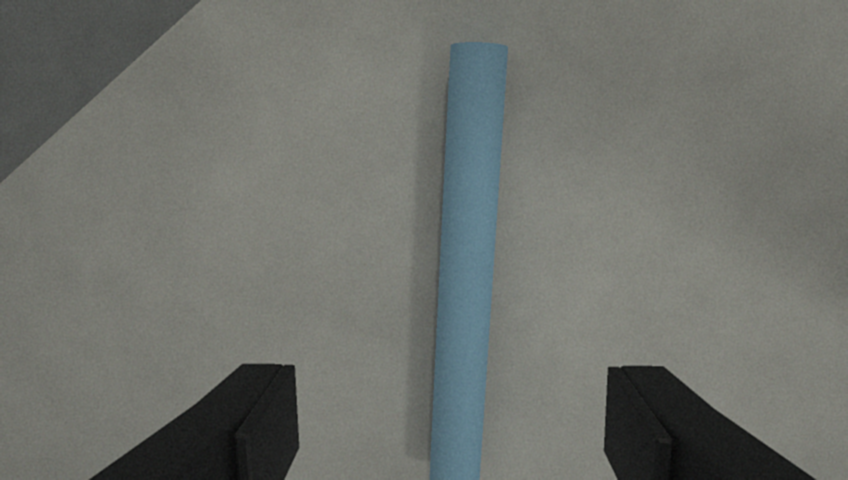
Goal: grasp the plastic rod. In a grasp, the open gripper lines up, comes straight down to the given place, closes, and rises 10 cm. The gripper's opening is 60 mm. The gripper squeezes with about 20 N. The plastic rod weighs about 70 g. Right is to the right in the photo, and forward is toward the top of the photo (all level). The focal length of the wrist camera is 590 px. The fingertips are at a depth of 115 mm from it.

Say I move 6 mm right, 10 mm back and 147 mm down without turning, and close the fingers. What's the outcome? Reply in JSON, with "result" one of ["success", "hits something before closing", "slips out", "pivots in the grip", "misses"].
{"result": "success"}

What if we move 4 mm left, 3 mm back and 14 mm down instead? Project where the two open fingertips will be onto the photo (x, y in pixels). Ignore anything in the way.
(297, 387) and (568, 389)

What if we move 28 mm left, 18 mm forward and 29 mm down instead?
(212, 281) and (460, 280)

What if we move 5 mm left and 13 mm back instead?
(277, 466) and (577, 470)

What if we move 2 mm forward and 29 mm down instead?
(328, 343) and (575, 344)
